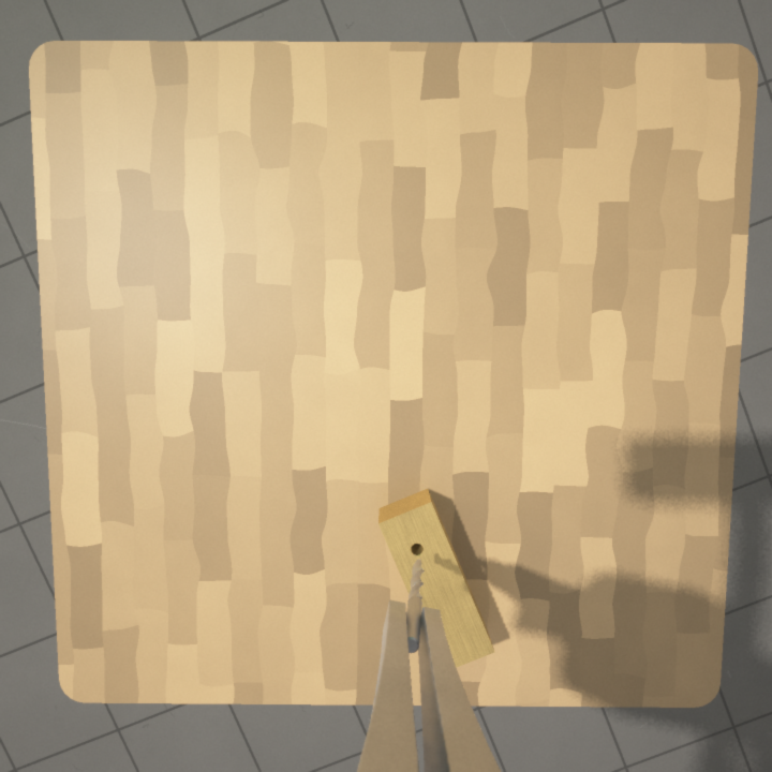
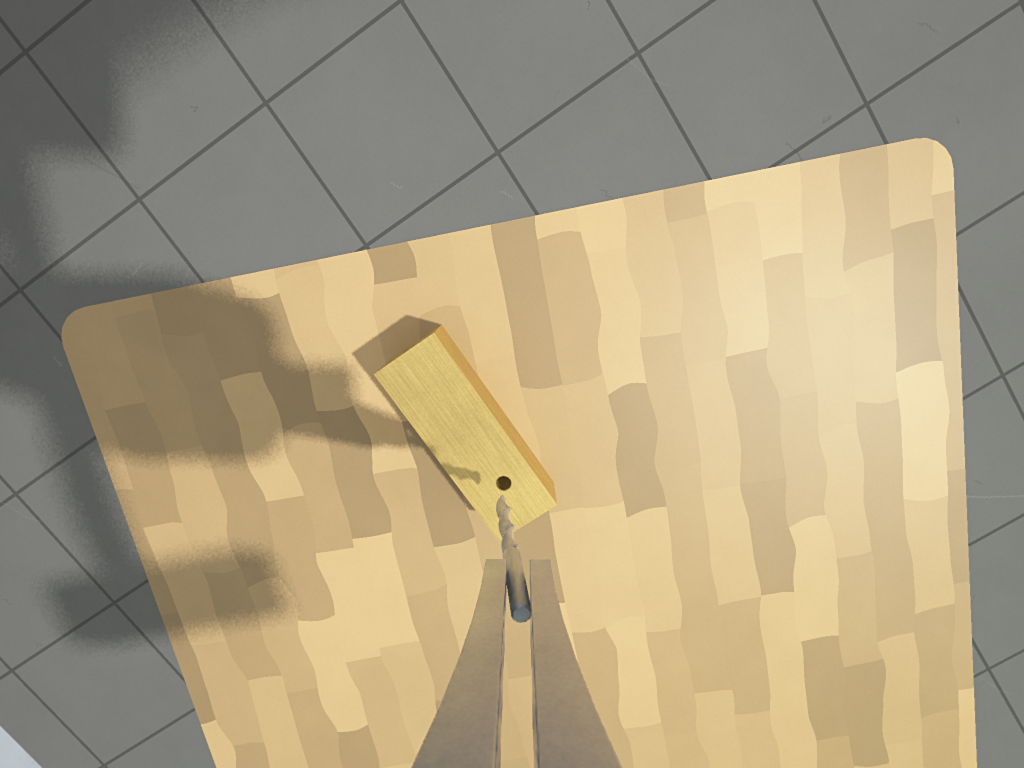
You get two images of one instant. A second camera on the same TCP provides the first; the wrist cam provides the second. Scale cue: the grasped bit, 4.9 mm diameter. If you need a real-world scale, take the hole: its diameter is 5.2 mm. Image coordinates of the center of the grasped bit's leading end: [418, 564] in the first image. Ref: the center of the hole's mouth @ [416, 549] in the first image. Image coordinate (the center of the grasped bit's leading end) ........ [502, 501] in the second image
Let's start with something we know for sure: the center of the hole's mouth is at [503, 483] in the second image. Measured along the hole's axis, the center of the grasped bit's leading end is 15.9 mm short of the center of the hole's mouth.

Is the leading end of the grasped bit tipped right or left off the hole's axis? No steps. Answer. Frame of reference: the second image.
Left
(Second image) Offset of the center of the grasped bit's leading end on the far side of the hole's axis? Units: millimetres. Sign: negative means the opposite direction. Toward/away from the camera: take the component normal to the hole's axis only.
0.1
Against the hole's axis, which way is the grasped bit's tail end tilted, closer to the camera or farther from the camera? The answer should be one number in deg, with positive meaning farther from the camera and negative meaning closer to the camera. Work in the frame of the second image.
1
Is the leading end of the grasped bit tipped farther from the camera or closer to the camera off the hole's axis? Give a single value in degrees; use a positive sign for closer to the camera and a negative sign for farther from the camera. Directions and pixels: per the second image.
1
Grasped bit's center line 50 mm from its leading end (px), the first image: [412, 624]
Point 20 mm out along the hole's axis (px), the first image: [419, 569]
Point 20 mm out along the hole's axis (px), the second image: [502, 506]
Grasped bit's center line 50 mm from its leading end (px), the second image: [516, 584]
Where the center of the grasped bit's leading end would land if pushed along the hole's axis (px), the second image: [503, 483]
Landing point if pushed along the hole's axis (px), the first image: [417, 549]
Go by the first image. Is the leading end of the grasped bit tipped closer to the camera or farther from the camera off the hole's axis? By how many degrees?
Farther, 3°
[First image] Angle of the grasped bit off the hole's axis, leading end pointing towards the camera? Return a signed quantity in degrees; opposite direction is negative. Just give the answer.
-3
